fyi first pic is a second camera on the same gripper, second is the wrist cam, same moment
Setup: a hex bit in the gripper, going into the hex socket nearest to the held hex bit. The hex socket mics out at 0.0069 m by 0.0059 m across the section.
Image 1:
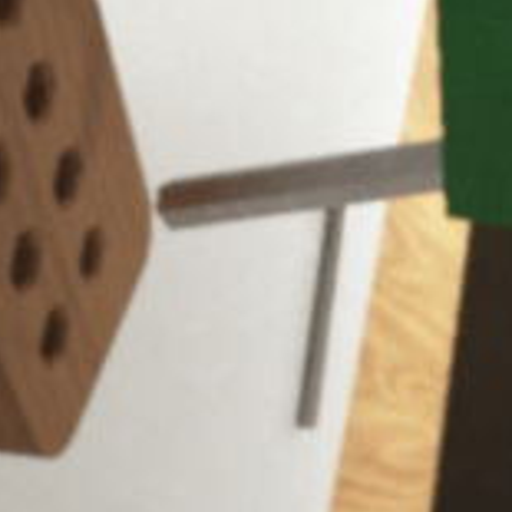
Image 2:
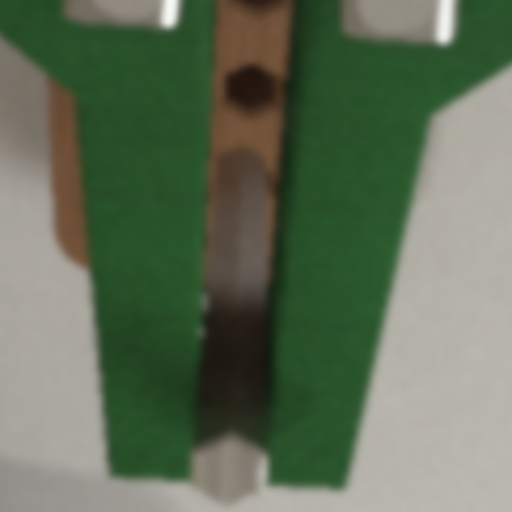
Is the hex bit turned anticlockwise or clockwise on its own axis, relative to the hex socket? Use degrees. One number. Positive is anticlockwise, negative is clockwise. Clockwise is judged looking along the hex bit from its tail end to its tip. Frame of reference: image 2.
0
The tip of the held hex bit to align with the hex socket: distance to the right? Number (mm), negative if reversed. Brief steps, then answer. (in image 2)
Tip at (241, 170), hex socket at (250, 90)
Gap along the axis ≈ 11.6 mm
Pushed straight in, it lands at (243, 104)
Its miss has a component of 5.8 px to the left
Scale that way ≈ 8.92 px/mm
Offset = 5.8 / 8.92 = 0.7 mm
Answer: +0.7
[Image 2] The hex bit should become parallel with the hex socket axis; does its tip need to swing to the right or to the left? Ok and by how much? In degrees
0 deg
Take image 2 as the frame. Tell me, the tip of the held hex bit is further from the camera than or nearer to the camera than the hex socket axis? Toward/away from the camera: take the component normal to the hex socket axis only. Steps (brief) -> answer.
Image 2: tip at (241, 170), hex socket at (250, 90)
Image 1: tip at (168, 205), hex socket at (68, 178)
Let g be the gap along the axis, d the offset away from image 2's camera, and s the offset to the right in image 2
s ≈ -0.7 mm
In image 2 it looks 8.6 mm out along the axis: 0.6 g + 0.8 d = 8.6
In image 1 it looks 11.2 mm out along the axis: 0.93 g + 0.29 d + 0.24 s = 11.2
Solving: g = 11.6 mm, d = 2.1 mm
Answer: Further
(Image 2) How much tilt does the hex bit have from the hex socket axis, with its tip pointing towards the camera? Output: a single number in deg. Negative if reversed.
-21
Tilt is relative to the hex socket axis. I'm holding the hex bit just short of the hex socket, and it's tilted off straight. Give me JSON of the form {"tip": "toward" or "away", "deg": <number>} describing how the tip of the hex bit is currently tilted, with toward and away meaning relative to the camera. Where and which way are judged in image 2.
{"tip": "away", "deg": 21}
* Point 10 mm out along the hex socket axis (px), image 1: (153, 188)
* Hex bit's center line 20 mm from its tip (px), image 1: (321, 182)
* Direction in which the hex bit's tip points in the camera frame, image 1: [-0.95, 0.13, 0.29]
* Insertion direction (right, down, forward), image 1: [-0.99, -0.11, 0.03]
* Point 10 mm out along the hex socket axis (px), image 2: (248, 146)
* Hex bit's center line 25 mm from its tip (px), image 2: (237, 253)
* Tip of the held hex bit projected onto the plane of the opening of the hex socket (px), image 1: (70, 194)
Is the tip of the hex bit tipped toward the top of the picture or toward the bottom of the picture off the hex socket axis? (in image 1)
Down
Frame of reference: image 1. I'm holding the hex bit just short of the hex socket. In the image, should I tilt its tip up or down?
Up
